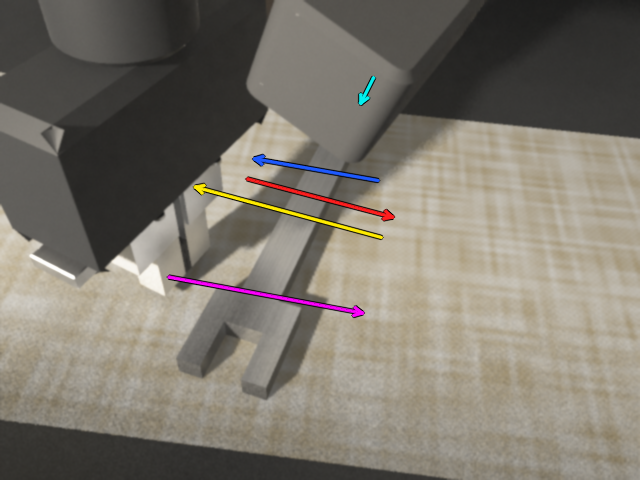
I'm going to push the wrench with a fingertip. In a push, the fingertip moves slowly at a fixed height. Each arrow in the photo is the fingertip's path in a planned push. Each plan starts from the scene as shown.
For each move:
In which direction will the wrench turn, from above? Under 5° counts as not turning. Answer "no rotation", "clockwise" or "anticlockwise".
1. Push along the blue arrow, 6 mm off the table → anticlockwise
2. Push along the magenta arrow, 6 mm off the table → anticlockwise
